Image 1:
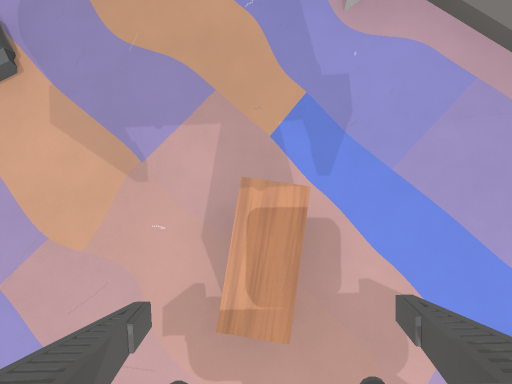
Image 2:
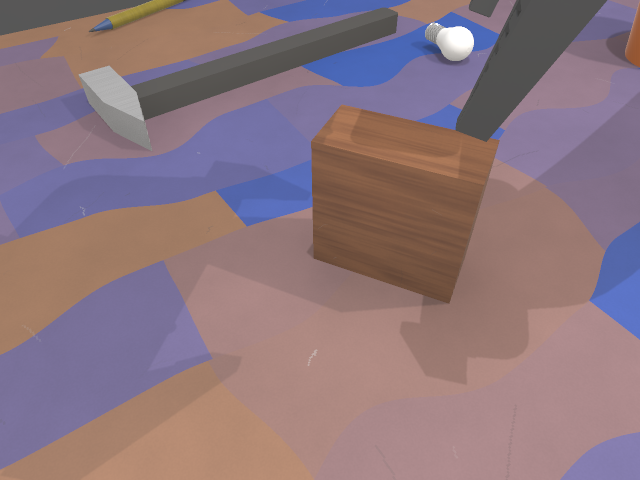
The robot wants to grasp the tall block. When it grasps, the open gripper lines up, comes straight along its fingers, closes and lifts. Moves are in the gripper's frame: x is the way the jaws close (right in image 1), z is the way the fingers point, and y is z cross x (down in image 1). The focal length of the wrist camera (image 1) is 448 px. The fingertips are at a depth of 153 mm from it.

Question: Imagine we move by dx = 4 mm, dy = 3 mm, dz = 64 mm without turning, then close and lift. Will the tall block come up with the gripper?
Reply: Yes.

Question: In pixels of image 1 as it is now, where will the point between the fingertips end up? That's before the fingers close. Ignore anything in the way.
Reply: (279, 271)

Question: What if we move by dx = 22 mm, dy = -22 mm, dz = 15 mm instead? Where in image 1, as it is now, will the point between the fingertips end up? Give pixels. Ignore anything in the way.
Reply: (328, 237)

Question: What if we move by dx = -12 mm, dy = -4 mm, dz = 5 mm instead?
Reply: (236, 295)

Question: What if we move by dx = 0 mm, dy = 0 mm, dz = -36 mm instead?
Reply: (274, 358)

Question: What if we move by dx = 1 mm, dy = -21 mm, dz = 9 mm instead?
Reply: (273, 244)
